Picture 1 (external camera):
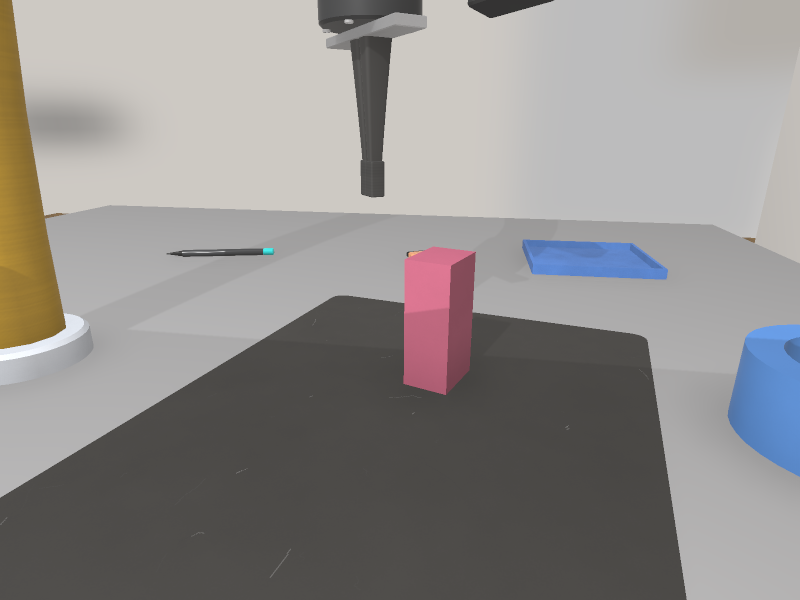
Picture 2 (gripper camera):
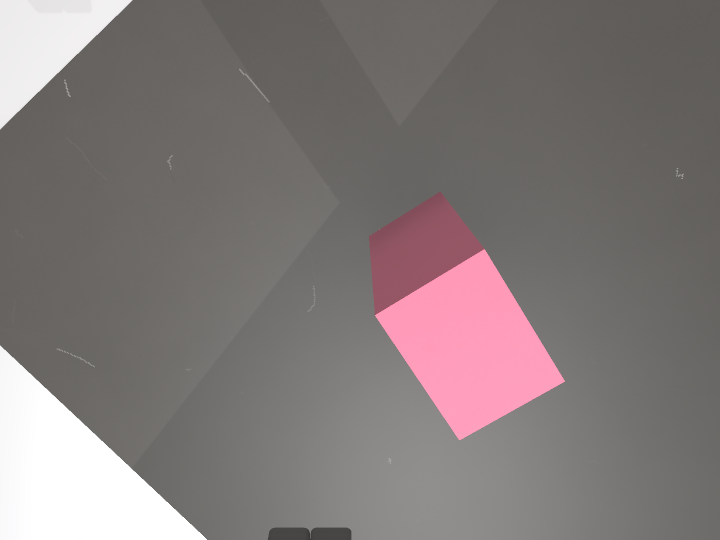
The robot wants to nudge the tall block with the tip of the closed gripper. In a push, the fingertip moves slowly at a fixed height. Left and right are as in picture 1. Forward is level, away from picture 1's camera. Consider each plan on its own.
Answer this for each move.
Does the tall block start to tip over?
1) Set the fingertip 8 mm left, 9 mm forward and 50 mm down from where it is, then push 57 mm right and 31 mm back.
Yes.
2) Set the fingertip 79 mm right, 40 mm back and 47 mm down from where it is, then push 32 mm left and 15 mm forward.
Yes.
